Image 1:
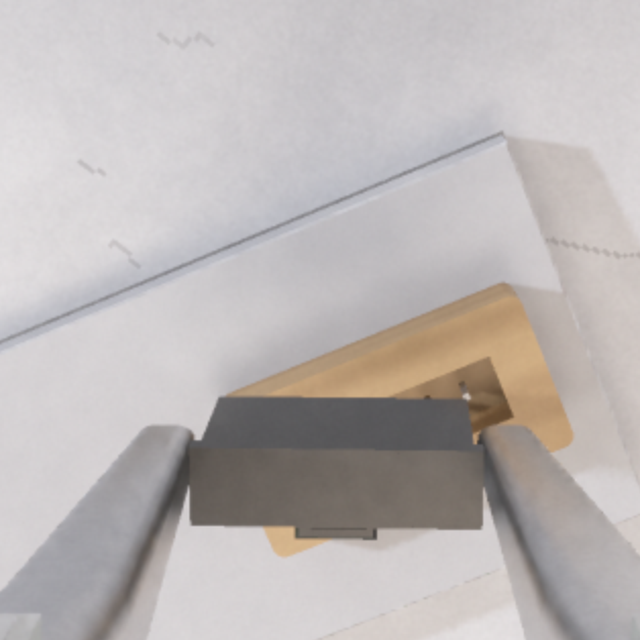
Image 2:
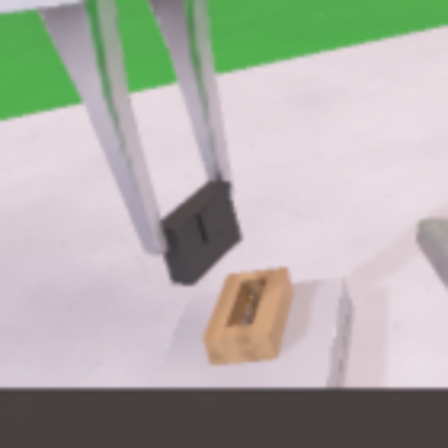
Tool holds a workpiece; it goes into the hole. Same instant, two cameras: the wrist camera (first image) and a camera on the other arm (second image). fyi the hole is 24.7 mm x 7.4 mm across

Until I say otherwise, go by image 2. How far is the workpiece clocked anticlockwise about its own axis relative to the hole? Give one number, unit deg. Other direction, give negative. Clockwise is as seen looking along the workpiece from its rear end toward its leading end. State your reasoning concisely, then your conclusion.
Across its leading end, its midline runs from (198, 260) to (219, 262)
Matched to the hole, that would run from (196, 263) to (220, 260)
So it's rolled about 23° clockwise
=> -23
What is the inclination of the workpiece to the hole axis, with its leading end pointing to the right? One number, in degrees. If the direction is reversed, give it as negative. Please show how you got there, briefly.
Leading end at (208, 261)
10 mm back along its center line: (198, 228)
If it were straight, that would be at (199, 227)
The difference has a component of 0.4 px to the left
At about 3.92 px/mm, that's 0.4 / 3.92 = 0.1 mm
Its rear end leans asin(0.1 / 10) = 1° that way, so its leading end points to the right
=> 1
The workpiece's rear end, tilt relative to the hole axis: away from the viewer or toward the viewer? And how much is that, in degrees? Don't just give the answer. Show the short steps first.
Leading end at (208, 261)
10 mm back along its center line: (198, 228)
If it were straight, that would be at (199, 227)
The difference has a component of 0.7 px toward the viewer
At about 1.5 px/mm, that's 0.7 / 1.5 = 0.5 mm
Its rear end leans asin(0.5 / 10) = 3° that way, so its leading end points away from the viewer
=> 3° toward
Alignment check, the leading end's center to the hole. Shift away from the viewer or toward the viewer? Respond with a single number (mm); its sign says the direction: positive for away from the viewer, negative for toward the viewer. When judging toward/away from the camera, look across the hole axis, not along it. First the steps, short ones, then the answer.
Image 2: leading end at (208, 261), hole at (247, 301)
Image 1: leading end at (342, 429), hole at (395, 429)
Let g be the gap along the axis, d the offset away from image 2's camera, and s the offset to the right in image 2
s ≈ -7.1 mm
In image 2 it looks 12.4 mm out along the axis: 0.89 g + 0.46 d + 0.01 s = 12.4
In image 1 it looks -5.1 mm across the axis (right is positive): 0.85 d + 0.53 s = -5.1
Solving: g = 14.8 mm, d = -1.6 mm
=> 1.6
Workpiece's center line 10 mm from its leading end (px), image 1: (338, 462)
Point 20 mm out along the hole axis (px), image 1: (403, 489)
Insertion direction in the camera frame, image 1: [0.00, -0.24, 0.97]
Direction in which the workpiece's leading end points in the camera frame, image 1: [0.04, -0.26, 0.97]
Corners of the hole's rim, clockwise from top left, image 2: (241, 280), (267, 277), (253, 324), (225, 327)
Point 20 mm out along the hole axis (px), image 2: (229, 234)
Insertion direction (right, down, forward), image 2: [0.24, 0.91, 0.33]
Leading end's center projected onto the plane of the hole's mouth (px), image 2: (221, 310)
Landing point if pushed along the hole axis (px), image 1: (342, 390)
